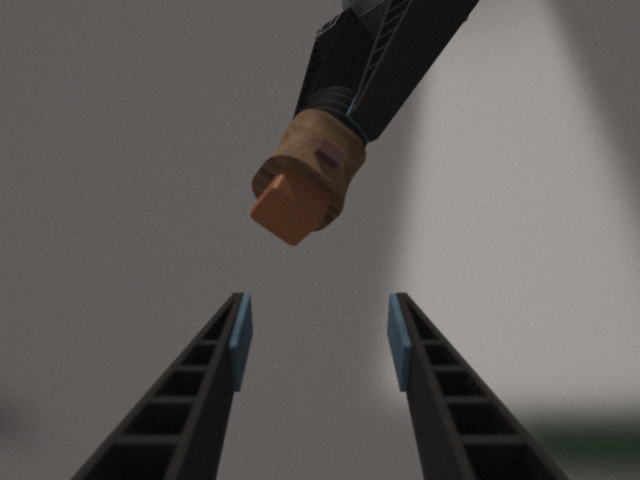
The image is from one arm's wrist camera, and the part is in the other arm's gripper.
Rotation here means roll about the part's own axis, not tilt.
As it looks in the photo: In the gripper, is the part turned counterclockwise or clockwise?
Counterclockwise
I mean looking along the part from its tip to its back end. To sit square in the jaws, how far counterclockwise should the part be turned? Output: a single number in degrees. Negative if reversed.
-17
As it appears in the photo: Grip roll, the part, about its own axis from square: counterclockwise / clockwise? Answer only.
Counterclockwise
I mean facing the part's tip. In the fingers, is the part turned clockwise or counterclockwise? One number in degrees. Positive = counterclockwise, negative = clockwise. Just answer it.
17
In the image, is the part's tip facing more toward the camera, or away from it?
Toward
